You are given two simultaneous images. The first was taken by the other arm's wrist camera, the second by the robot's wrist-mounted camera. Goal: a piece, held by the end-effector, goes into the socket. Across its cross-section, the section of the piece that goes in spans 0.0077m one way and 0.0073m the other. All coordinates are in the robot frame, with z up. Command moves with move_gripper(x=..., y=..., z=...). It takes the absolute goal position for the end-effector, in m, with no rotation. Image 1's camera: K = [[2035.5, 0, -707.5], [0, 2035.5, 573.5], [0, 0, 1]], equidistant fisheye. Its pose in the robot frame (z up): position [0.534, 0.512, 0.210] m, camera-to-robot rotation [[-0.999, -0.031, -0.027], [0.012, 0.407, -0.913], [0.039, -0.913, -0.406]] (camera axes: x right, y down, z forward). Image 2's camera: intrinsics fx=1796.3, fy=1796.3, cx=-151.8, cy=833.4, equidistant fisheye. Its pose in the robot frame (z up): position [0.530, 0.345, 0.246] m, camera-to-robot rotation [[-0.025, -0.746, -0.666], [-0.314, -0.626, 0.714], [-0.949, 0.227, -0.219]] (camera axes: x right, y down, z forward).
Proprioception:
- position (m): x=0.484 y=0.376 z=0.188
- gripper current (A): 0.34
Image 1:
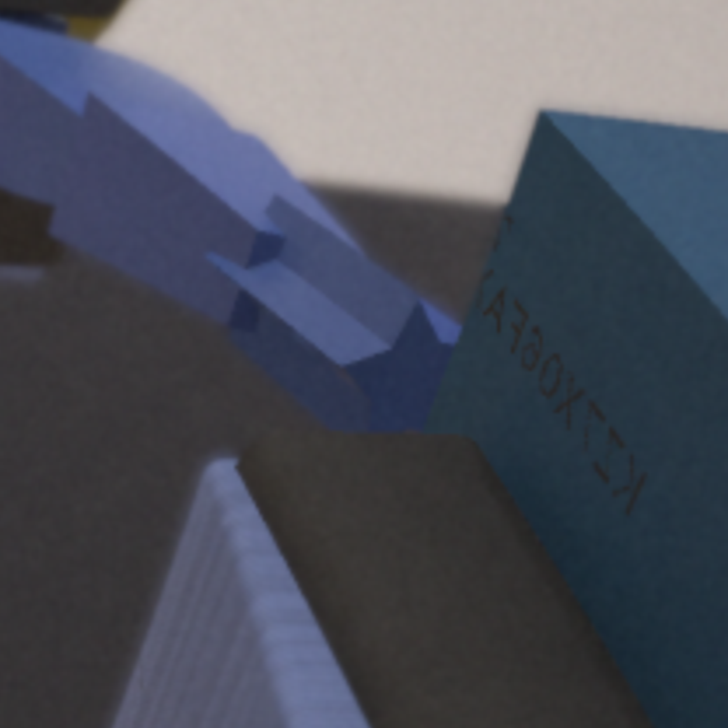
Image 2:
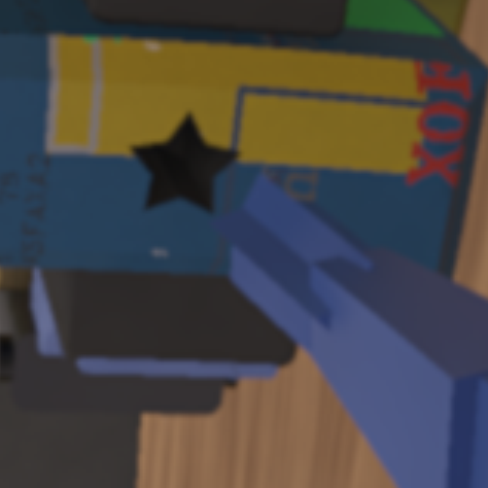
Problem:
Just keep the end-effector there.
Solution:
move_gripper(x=0.484, y=0.376, z=0.188)
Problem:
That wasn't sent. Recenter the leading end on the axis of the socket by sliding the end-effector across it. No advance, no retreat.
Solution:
move_gripper(x=0.484, y=0.377, z=0.191)
